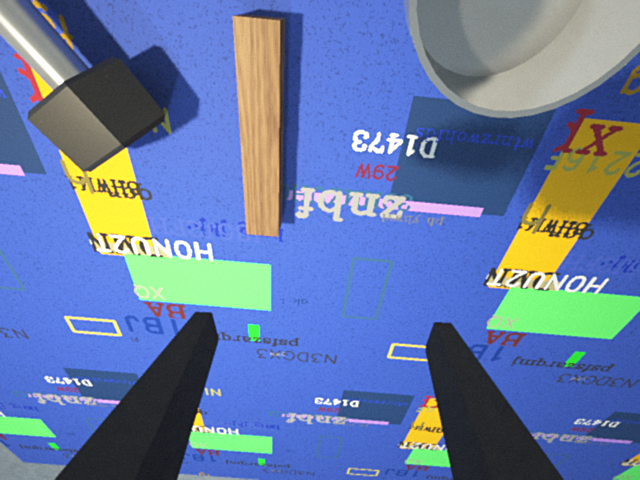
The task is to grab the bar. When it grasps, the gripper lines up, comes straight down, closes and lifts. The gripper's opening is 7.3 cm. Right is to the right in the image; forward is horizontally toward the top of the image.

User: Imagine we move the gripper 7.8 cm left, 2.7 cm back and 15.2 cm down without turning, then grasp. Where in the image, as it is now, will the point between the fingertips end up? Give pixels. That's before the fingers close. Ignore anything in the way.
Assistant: (226, 188)

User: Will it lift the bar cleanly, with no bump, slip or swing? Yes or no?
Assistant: No
